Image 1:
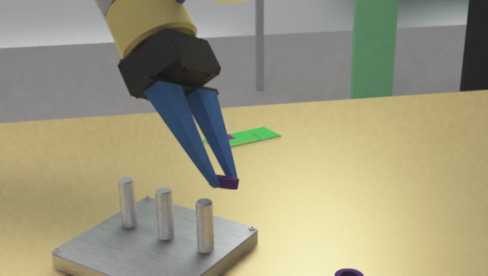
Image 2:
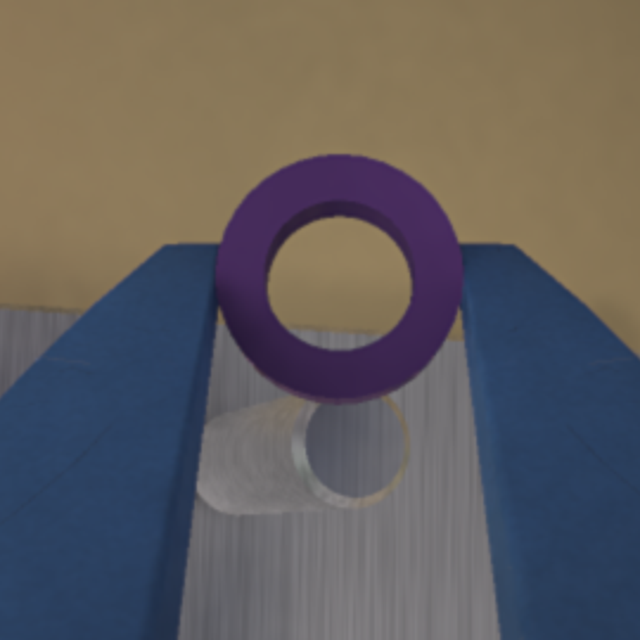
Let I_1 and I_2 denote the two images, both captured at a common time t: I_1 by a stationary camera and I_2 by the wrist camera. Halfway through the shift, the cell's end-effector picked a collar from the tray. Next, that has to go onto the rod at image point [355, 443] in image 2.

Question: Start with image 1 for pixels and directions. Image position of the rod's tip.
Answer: (204, 201)
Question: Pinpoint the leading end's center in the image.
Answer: (223, 186)
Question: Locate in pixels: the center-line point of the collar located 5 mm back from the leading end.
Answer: (224, 180)
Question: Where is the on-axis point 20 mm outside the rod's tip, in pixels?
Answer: (203, 178)
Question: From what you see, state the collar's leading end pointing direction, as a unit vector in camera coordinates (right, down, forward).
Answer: [-0.16, 0.99, 0.04]
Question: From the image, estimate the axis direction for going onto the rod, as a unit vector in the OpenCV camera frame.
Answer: [0.01, 0.94, 0.35]
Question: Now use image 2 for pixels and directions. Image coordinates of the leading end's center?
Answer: (339, 287)
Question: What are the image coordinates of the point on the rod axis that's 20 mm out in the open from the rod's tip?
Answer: (433, 430)
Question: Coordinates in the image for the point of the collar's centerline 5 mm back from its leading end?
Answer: (339, 279)
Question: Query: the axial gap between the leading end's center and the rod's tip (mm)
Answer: 13.0
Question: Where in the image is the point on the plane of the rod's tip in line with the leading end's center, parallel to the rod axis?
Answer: (296, 306)
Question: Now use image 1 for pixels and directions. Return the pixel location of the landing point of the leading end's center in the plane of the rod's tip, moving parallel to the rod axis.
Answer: (223, 202)
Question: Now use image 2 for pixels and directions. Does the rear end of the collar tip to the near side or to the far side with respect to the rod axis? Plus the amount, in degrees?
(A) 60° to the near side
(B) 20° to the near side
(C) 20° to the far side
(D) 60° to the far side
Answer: B
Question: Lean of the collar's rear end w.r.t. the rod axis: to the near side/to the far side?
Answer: Near side
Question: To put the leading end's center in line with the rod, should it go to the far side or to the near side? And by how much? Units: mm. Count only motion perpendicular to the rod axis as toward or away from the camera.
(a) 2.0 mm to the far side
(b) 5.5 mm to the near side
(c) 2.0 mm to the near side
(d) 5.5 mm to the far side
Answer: a
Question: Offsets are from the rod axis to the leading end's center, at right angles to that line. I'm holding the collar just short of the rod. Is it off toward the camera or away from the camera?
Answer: It's off toward the camera.
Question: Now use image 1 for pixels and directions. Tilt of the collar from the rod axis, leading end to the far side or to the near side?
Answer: Near side
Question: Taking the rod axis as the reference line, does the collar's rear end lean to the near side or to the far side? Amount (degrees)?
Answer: 18° to the far side
